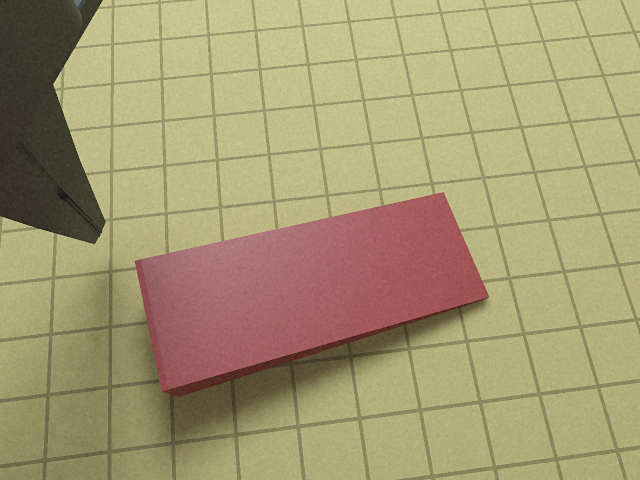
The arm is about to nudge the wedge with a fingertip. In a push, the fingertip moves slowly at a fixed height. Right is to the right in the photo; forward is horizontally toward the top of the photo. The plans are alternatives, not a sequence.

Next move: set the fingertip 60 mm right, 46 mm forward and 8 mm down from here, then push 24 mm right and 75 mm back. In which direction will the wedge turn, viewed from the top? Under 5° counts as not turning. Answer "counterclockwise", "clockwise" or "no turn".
clockwise

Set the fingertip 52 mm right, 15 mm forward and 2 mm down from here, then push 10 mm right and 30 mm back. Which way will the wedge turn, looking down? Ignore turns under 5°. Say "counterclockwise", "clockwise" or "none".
none

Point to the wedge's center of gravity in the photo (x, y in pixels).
[280, 295]

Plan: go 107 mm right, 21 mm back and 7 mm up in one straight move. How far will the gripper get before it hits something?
About 25 mm

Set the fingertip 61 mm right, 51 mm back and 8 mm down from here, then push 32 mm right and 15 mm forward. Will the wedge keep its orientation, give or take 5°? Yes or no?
Yes

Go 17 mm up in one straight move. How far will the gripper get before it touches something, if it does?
All the way

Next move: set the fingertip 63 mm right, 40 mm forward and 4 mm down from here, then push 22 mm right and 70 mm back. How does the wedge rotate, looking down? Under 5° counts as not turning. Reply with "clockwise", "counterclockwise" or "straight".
clockwise

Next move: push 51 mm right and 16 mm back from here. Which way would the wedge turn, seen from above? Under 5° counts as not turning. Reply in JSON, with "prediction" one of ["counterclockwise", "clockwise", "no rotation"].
{"prediction": "counterclockwise"}

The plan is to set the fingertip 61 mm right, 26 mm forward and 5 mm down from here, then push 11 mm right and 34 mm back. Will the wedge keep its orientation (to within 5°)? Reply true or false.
false

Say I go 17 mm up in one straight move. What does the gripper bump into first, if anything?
Nothing
